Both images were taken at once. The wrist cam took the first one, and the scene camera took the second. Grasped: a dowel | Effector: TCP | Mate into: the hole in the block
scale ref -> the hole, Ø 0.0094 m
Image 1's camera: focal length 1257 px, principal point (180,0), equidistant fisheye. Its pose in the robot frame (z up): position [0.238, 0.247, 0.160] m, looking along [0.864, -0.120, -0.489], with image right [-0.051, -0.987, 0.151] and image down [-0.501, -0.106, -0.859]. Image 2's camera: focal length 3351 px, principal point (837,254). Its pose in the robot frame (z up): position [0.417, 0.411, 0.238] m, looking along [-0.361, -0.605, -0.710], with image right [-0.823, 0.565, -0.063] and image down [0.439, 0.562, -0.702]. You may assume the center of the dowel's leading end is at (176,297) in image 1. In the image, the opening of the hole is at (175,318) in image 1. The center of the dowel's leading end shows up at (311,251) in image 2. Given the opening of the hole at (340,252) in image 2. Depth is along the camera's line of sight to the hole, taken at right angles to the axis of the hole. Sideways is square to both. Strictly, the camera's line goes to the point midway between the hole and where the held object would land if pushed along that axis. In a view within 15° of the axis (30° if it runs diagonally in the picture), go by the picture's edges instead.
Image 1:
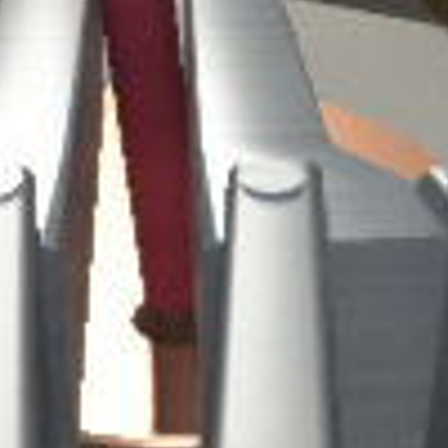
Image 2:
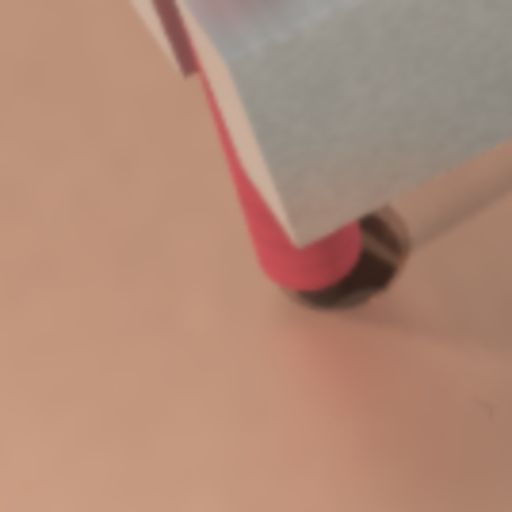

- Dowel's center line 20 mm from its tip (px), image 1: (158,165)
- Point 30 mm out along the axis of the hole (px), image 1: (172,109)
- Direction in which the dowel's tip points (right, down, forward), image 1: [0.10, 0.90, 0.41]
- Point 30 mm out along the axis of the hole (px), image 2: (256,28)
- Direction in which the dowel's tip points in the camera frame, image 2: [0.00, 0.49, 0.87]
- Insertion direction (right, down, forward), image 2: [0.08, 0.55, 0.83]
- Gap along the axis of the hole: 1.8 mm
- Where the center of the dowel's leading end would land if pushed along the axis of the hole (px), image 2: (315,264)
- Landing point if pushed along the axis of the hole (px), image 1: (176,308)
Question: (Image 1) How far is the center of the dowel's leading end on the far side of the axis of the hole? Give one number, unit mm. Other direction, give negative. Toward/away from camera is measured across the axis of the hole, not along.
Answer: 2.2
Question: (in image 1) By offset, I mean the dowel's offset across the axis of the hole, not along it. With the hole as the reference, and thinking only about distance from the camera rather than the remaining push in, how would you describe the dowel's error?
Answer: Further from the camera than the target
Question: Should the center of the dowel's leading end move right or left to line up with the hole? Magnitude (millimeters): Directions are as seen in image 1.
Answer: 0.2 mm left
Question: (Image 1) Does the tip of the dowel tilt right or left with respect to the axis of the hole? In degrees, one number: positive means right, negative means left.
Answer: 5
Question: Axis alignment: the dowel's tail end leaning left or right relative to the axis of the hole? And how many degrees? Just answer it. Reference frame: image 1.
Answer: 5° left
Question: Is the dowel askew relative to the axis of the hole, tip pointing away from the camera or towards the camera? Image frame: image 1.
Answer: Away
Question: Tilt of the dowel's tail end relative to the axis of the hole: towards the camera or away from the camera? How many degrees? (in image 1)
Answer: 2° towards
